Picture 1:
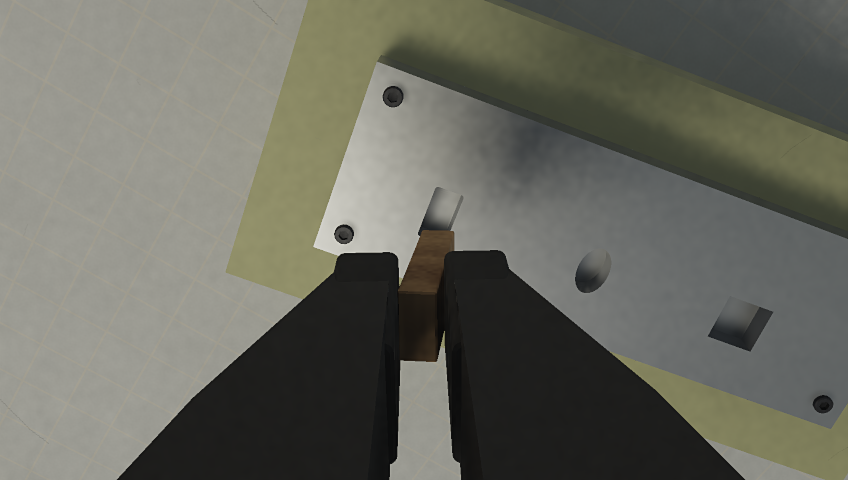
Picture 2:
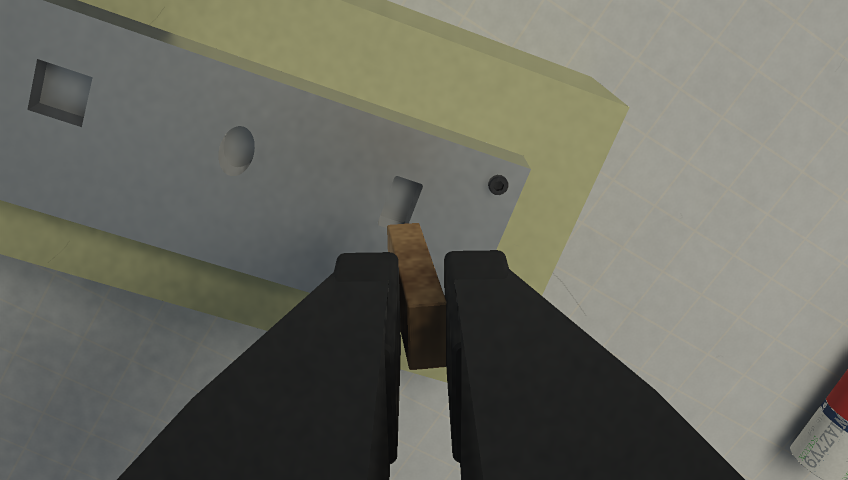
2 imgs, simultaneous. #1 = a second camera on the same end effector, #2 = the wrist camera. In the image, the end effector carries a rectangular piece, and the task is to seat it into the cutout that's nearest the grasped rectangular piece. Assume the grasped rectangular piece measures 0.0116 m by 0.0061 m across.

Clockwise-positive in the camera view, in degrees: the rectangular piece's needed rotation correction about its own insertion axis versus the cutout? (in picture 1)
21°

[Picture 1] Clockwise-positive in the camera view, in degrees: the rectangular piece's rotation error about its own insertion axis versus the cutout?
-21°

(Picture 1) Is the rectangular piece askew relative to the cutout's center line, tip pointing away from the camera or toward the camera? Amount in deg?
Away, 2°

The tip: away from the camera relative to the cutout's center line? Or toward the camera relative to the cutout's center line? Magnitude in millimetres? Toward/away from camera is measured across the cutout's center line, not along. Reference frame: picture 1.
0 mm
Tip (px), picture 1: (438,259)
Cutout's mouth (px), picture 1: (440,215)
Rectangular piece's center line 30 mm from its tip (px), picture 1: (418,325)
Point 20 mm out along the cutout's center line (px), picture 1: (438,248)
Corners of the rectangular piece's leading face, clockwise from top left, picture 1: (421,229), (454,230), (454,288), (422,287)
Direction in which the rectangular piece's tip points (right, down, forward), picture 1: [0.12, -0.31, 0.94]
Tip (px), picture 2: (403,251)
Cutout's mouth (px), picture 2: (400,204)
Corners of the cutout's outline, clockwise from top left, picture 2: (395,175), (423,184), (404,233), (376,224)
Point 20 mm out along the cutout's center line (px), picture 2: (402,240)
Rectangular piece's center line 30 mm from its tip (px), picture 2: (427,334)
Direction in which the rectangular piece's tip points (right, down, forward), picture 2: [-0.14, -0.41, 0.90]
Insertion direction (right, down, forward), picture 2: [-0.05, -0.38, 0.92]
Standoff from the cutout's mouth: 26 mm
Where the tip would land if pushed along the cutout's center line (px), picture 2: (400,204)
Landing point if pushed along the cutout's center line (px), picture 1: (440,215)

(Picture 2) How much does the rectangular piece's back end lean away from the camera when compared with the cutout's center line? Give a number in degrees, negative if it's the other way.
2

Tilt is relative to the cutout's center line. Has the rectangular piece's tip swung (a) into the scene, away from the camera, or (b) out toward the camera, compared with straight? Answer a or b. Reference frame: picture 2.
b
